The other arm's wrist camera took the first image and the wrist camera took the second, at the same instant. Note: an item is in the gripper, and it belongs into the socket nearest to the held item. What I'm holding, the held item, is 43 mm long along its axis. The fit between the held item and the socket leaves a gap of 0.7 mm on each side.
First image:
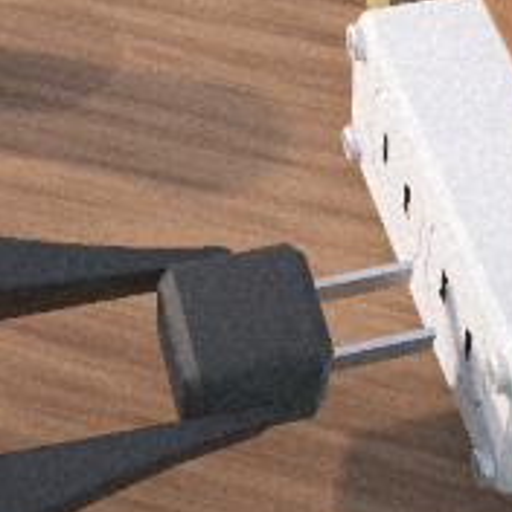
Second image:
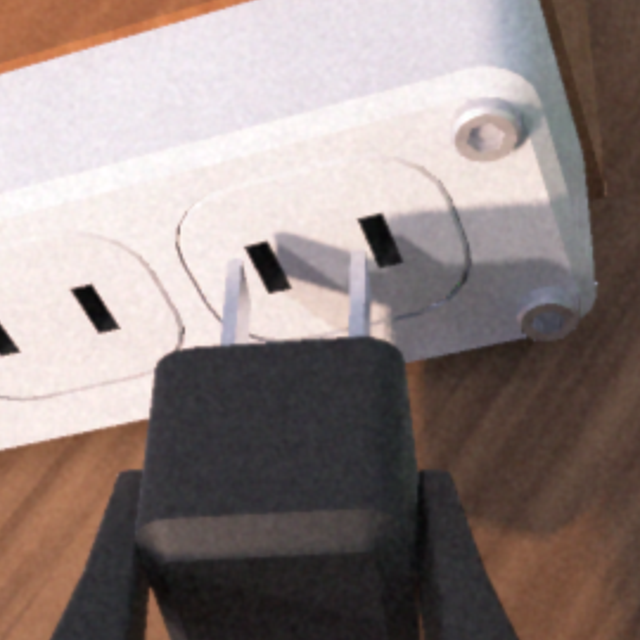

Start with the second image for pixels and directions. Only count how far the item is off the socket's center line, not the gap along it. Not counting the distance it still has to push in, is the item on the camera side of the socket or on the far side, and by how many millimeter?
On the camera side, 2 mm.
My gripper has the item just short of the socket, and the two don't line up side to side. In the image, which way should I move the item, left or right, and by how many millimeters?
Right, 2 mm
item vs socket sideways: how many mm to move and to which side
2 mm, right
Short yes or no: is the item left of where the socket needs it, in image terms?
Yes
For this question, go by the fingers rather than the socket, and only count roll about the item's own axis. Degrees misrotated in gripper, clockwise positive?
-8°
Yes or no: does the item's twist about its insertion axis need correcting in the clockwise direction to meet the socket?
No
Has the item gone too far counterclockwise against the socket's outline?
No
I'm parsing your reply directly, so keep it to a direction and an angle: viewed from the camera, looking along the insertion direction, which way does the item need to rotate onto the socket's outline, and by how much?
counterclockwise 12°
